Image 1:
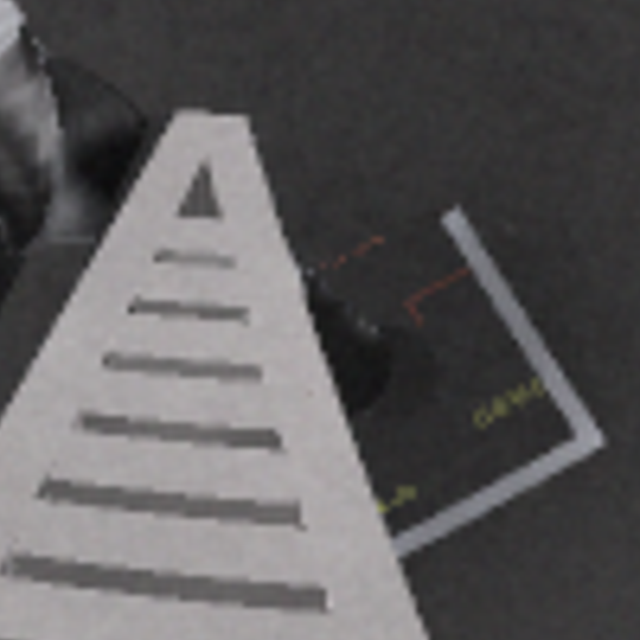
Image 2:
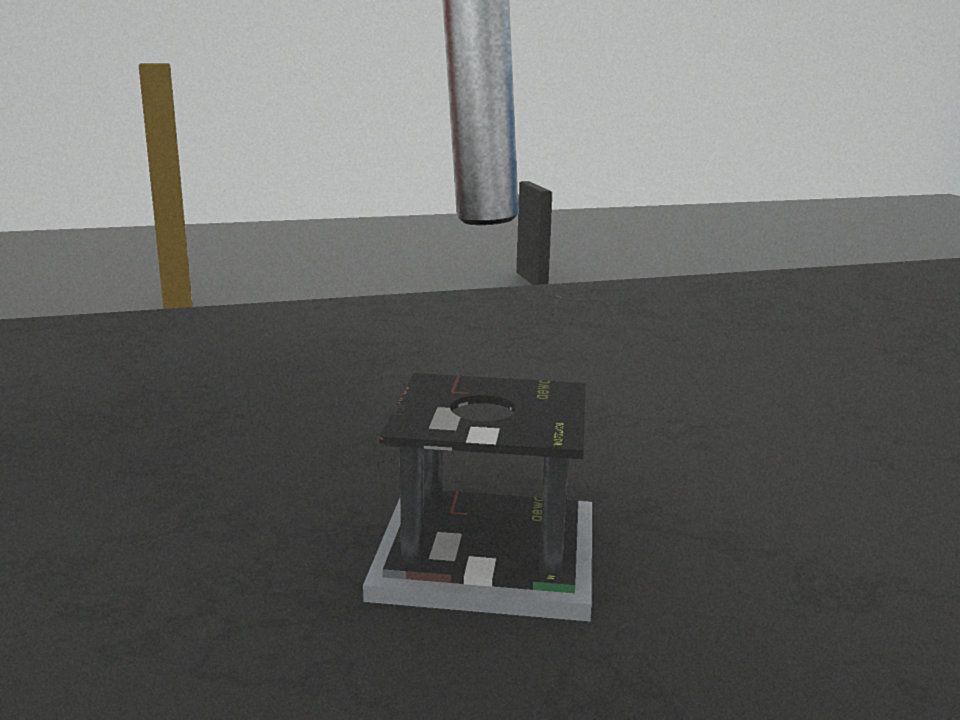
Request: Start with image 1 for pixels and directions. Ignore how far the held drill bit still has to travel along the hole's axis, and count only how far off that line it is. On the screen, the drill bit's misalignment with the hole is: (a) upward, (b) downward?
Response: (b) downward
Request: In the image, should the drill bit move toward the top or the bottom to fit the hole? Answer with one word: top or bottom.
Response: top
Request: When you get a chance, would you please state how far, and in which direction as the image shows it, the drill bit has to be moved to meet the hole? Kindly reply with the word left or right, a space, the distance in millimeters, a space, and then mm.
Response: right 0.9 mm
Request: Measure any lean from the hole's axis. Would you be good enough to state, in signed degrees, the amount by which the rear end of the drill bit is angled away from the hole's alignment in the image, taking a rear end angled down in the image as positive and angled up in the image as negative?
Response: -4°
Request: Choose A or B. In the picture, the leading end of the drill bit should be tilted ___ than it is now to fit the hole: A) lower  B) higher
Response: B
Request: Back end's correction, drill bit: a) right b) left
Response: a
